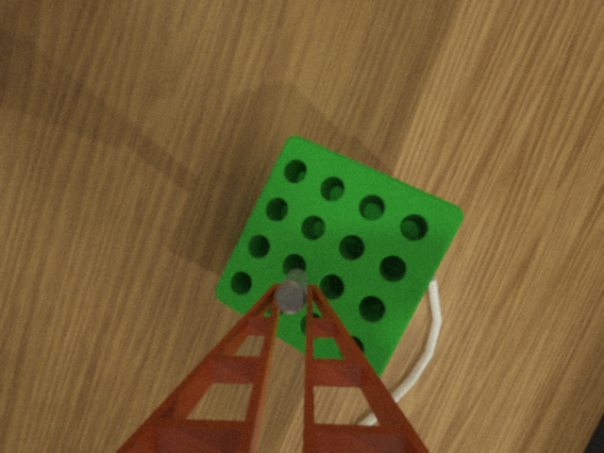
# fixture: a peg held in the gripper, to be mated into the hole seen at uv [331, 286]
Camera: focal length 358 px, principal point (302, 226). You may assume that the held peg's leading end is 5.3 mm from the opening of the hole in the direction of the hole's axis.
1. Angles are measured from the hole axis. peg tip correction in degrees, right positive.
15
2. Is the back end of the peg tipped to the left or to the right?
right
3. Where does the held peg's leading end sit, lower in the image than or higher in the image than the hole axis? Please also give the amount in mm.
4 mm higher
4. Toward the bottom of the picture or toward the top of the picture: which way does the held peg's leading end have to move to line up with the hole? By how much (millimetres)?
4 mm down
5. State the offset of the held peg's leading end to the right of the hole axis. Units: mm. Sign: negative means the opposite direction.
-15
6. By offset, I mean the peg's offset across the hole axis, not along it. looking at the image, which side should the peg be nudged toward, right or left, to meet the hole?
right
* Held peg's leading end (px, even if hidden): (297, 278)
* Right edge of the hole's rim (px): (343, 287)
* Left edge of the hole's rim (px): (318, 286)
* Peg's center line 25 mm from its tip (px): (295, 283)
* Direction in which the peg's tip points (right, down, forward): [0.02, 0.06, 1.00]
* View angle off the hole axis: 13°
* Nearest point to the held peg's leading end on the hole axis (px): (329, 288)
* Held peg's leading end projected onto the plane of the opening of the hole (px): (300, 277)
